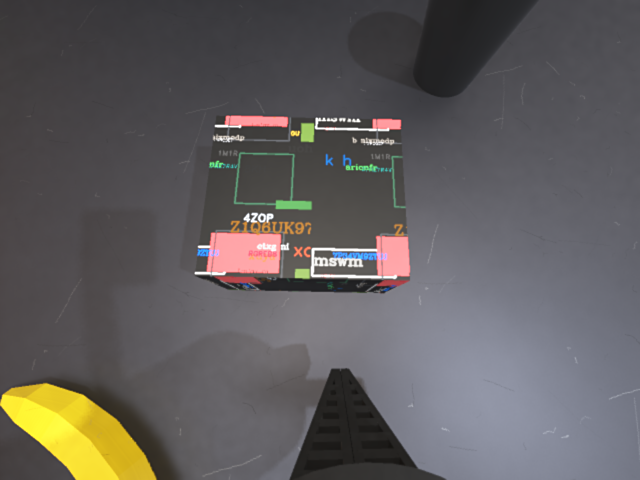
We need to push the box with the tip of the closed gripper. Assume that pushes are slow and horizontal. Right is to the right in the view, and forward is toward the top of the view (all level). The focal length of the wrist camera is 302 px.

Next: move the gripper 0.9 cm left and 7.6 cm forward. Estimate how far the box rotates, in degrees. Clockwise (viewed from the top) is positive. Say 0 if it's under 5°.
-7

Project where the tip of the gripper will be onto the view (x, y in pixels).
(320, 221)

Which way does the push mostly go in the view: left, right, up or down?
up
